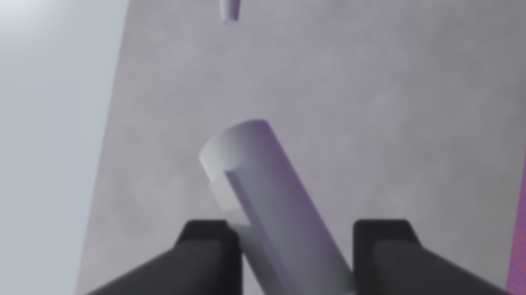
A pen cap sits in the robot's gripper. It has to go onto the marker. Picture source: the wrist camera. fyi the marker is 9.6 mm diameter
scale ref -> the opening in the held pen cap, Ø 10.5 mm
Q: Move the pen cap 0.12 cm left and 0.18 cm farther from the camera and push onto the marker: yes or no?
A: No. Swing the pen cap's tail end 27° left and 12° farther from the camera, pivoting on its leading end. Then make that move, and guide it straight on.
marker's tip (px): [230, 22]
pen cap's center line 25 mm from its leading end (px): [300, 264]
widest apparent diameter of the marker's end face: 16 px
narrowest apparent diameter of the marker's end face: 6 px
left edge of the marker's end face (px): [222, 22]
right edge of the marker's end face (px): [237, 22]
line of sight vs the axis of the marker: 68°
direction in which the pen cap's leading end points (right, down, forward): [-0.46, -0.81, 0.35]
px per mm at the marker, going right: 5.4
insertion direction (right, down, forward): [0.00, -0.97, 0.24]
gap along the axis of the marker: 2.30 cm
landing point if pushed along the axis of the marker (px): [236, 18]
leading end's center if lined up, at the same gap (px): [227, 142]
